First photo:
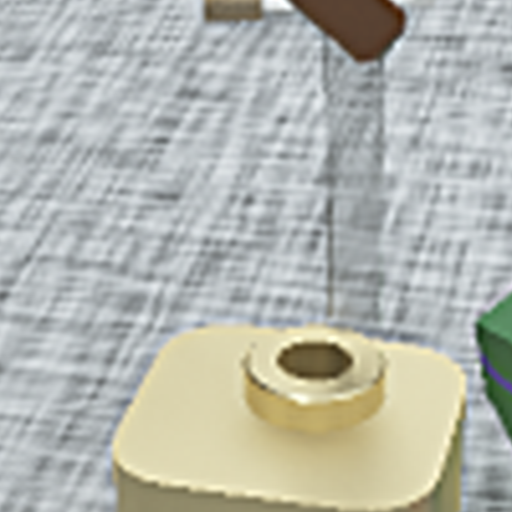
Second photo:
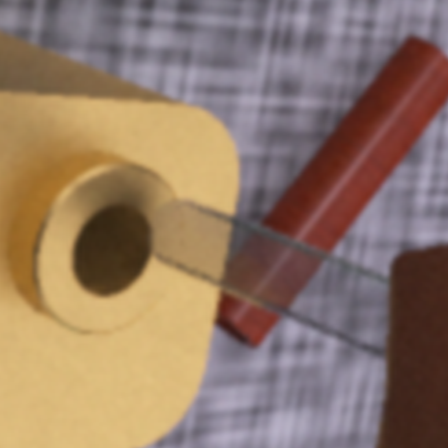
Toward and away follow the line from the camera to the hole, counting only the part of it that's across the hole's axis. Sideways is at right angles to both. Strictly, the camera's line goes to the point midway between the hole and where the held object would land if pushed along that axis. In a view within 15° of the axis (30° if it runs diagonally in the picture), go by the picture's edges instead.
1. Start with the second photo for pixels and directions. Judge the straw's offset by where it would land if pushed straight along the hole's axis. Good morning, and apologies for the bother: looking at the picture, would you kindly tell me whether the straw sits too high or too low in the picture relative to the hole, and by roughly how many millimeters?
Too high, by 4.2 mm
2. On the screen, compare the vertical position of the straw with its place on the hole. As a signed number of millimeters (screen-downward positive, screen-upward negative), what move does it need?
+4.2 mm
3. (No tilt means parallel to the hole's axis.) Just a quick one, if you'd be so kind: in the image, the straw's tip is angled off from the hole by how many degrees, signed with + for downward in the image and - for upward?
+2°
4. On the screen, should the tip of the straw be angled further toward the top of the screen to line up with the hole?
Yes
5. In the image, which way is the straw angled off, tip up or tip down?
Tip down
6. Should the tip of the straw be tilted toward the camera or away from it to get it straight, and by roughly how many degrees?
Toward the camera, 2°
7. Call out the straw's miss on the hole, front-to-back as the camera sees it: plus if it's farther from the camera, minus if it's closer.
+2.8 mm
